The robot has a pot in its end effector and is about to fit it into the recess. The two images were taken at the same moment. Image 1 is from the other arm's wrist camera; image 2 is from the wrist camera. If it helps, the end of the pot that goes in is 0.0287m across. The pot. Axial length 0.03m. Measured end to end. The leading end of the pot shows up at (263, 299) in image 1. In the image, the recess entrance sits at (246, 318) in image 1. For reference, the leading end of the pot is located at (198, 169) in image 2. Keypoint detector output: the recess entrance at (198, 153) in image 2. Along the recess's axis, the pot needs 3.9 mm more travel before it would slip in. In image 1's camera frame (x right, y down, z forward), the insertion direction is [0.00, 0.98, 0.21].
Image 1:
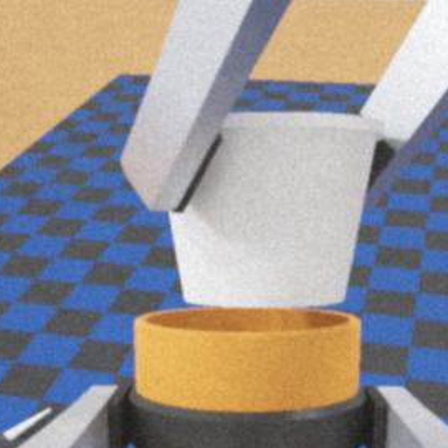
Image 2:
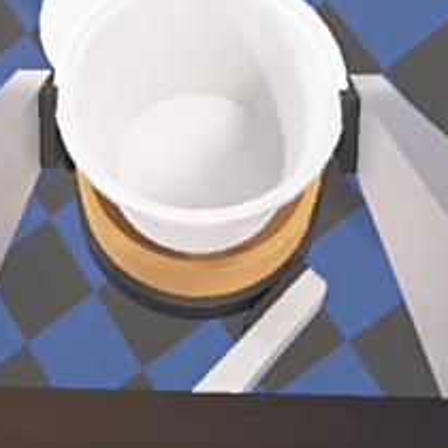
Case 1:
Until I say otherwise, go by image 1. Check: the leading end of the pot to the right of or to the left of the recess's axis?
right
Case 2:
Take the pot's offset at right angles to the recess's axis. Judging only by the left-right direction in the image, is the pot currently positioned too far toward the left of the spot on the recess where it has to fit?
No
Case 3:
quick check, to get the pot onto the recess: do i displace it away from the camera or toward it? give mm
away from the camera, 3.3 mm
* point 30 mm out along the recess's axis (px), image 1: (247, 151)
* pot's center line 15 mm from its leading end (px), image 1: (264, 214)
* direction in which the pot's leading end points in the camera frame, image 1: [0.00, 0.98, 0.21]
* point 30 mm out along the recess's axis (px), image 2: (200, 68)
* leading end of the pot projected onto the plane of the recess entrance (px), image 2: (198, 178)
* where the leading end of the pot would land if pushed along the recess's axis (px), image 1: (263, 320)
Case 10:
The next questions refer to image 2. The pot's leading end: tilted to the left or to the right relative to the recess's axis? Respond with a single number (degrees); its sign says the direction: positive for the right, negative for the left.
0
